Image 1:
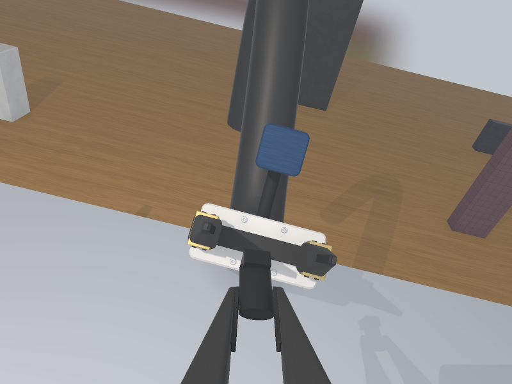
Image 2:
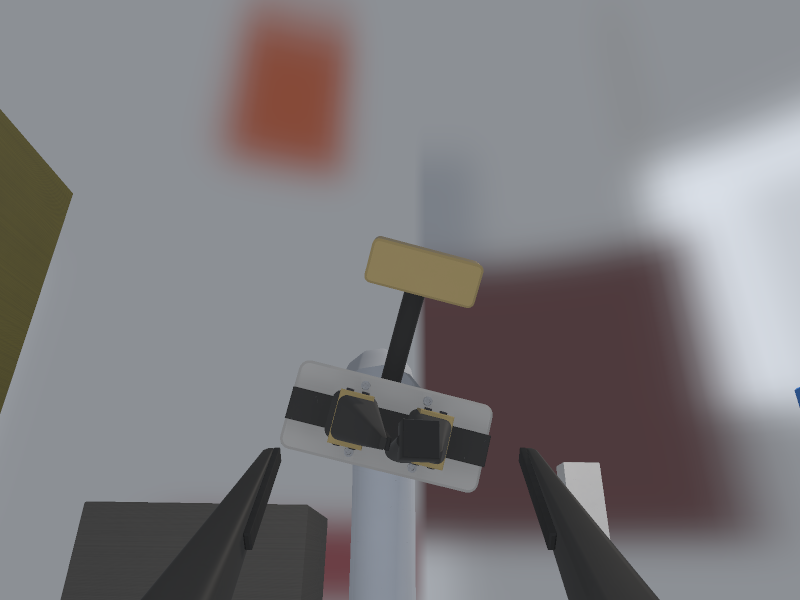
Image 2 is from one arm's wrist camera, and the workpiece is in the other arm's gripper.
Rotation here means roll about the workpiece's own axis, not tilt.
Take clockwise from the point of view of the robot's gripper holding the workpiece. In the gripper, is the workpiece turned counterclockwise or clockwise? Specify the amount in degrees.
clockwise, 11.2 degrees
